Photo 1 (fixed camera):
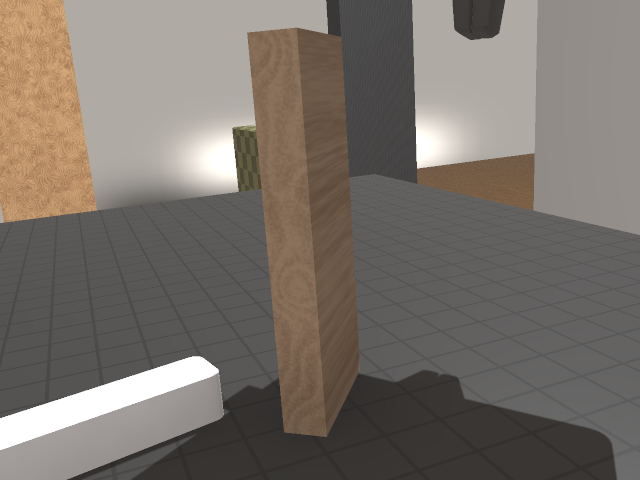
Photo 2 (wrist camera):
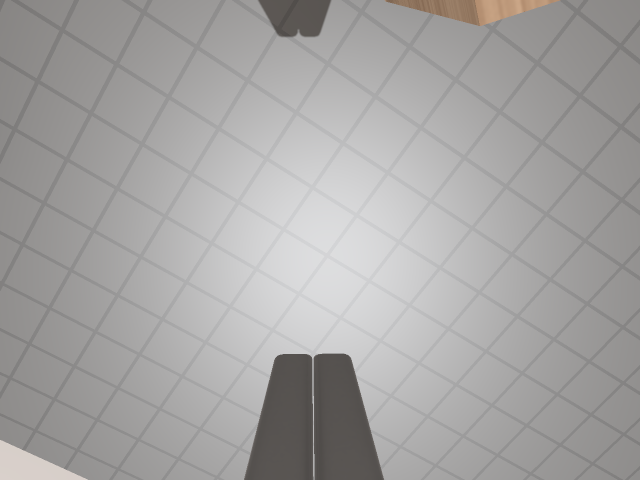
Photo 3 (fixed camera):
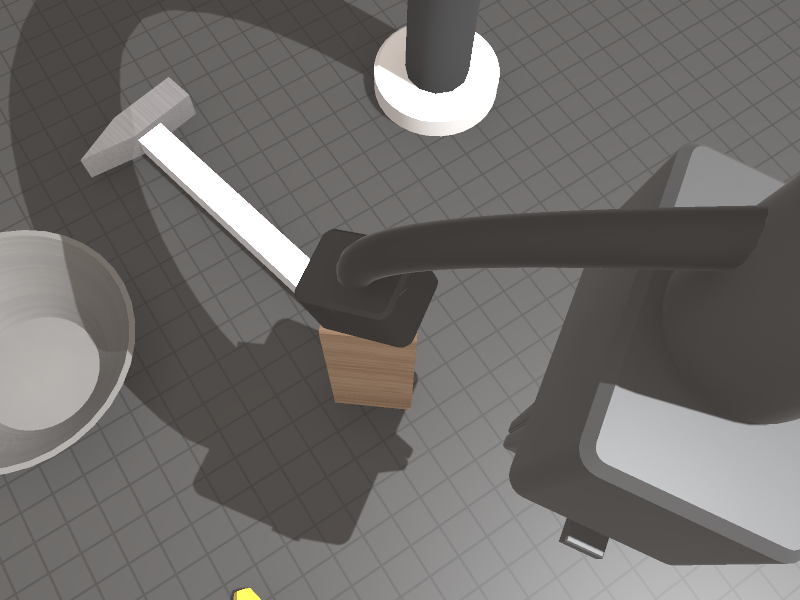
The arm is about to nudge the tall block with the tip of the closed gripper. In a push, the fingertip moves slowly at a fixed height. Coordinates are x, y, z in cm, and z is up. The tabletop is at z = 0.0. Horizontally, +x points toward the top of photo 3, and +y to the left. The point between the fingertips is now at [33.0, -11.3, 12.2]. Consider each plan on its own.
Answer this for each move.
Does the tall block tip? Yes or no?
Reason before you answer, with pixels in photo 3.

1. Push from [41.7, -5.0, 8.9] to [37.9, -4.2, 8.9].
Center of mass: [372, 363]
Path: [384, 293] to [367, 360]
The push is 8.9 cm up, and the edge of the base is 0.7 cm past the center of mass.
Tipping takes table friction over about 0.1, and most tables have more.
Answer: Yes

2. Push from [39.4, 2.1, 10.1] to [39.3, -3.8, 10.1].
Center of mass: [372, 363]
Path: [243, 324] to [359, 326]
The push is 10.1 cm up, and the edge of the base is 2.4 cm past the center of mass.
Tipping takes table friction over about 0.2, and most tables have more.
Answer: Yes
